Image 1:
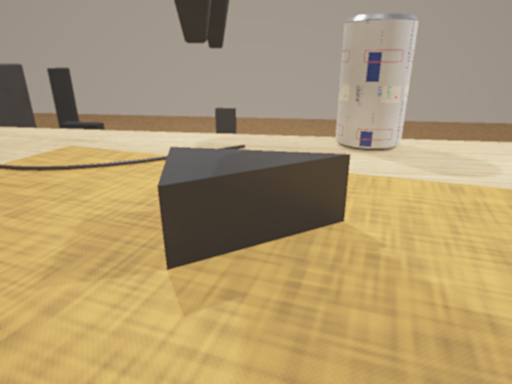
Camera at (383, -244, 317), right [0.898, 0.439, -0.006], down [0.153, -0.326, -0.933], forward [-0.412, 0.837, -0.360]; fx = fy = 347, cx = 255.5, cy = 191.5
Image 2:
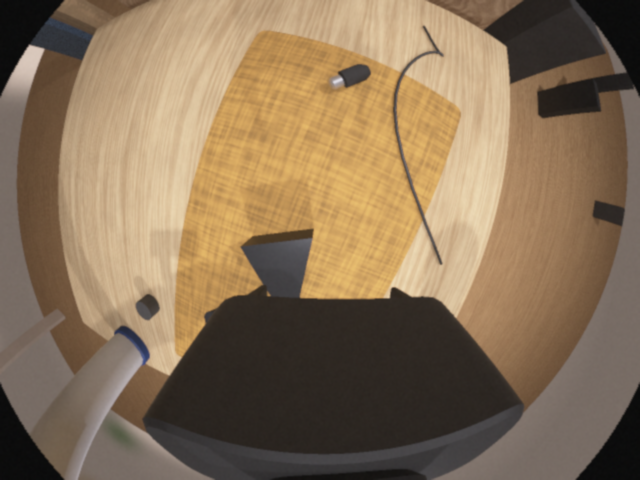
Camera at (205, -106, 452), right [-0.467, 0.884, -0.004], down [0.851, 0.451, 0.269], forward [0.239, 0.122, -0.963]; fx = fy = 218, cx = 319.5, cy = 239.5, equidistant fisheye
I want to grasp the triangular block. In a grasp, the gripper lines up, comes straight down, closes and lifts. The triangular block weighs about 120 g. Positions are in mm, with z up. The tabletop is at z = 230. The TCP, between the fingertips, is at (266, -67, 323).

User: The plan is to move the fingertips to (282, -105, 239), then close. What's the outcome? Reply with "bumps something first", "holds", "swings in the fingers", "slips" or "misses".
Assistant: holds

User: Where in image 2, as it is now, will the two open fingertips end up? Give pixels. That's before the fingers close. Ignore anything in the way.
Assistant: (247, 247) and (327, 249)

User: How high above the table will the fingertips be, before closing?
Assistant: 9 mm

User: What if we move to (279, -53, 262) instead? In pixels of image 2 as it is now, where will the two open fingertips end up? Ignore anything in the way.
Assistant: (289, 277) and (376, 278)

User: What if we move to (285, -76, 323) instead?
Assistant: (246, 303) and (364, 307)

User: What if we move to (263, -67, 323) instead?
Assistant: (269, 286) and (393, 288)

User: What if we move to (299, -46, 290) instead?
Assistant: (283, 310) and (377, 311)

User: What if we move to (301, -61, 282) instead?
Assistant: (268, 299) and (360, 302)

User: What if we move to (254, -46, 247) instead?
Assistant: (308, 253) and (391, 254)

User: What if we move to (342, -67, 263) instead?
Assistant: (254, 316) and (333, 320)
